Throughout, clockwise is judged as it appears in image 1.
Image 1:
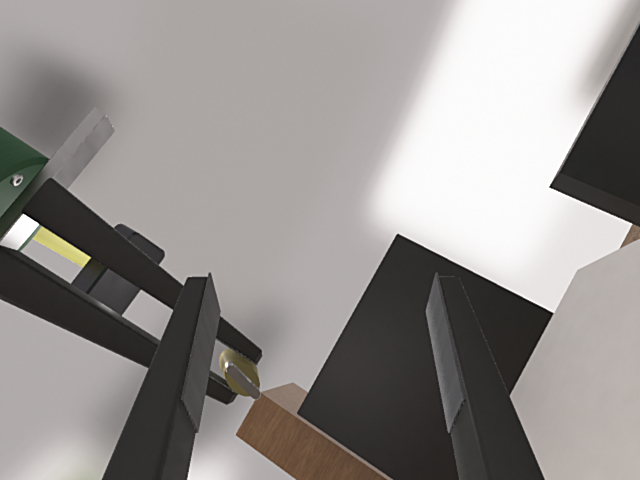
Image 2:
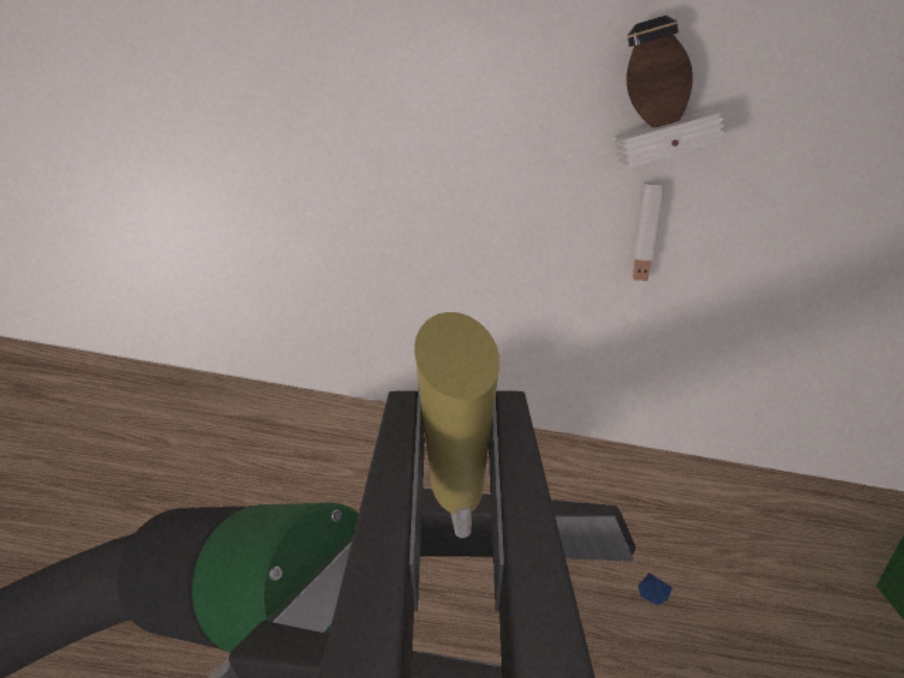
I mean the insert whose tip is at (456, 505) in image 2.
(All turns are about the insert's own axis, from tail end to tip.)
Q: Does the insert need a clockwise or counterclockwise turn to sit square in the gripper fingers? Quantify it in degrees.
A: 12° counterclockwise
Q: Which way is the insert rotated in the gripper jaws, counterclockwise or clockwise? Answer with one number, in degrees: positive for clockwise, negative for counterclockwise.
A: 12
